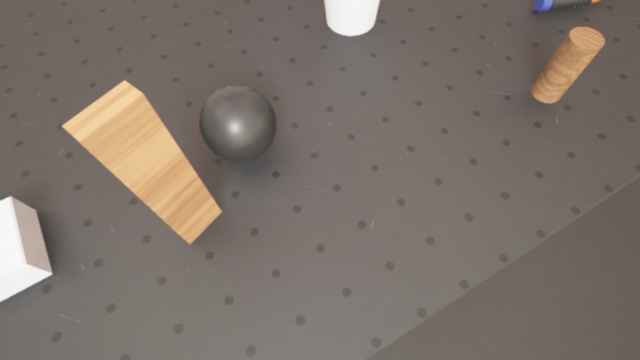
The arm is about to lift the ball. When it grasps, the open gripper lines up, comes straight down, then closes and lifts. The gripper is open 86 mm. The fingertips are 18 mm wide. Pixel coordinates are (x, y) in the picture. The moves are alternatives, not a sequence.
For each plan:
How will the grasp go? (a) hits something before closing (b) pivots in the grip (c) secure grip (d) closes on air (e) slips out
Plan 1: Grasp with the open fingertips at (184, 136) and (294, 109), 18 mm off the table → c
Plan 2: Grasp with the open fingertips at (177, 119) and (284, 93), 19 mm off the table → e
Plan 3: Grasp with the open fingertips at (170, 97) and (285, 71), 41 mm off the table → e
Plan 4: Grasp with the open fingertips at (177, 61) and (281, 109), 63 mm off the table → d
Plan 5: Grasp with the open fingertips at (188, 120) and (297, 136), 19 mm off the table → c
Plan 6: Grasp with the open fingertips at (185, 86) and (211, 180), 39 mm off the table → a
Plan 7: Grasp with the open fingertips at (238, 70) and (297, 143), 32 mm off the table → e
